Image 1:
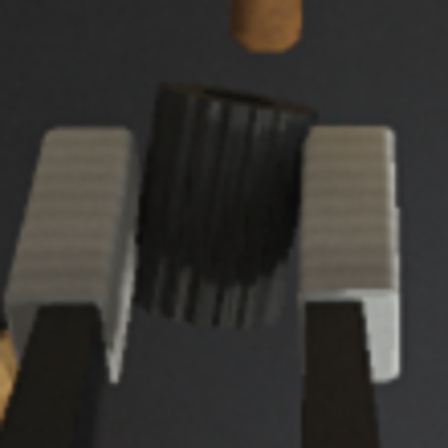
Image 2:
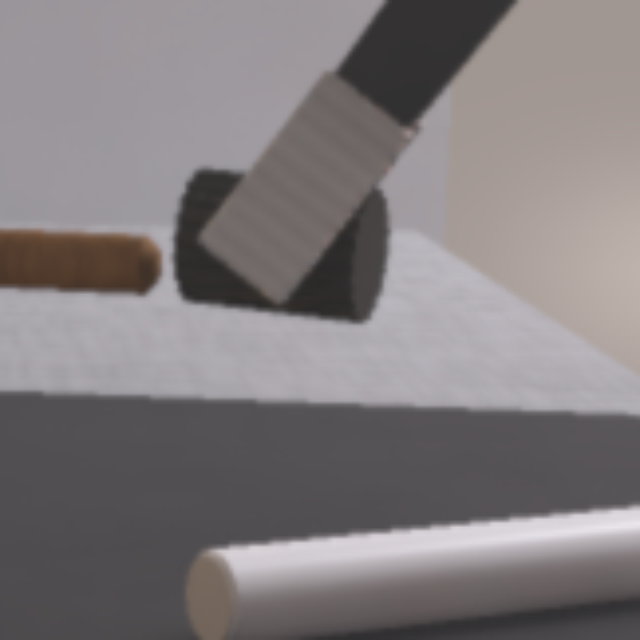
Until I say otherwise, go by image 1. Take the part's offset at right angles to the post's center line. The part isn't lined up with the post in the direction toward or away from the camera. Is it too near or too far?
Too near
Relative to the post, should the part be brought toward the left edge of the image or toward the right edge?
It should be brought toward the right edge.
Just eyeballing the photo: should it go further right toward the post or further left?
It should go further right.
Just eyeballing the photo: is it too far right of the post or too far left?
It's too far left.
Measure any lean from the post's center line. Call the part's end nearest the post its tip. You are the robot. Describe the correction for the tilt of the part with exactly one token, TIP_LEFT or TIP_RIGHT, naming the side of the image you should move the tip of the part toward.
TIP_LEFT
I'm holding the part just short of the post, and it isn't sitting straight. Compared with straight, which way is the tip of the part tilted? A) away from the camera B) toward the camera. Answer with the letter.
B
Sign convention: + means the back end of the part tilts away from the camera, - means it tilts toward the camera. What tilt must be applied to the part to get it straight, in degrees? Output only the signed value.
-3.7
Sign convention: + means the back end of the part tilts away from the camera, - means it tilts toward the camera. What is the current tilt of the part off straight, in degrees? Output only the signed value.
+3.7
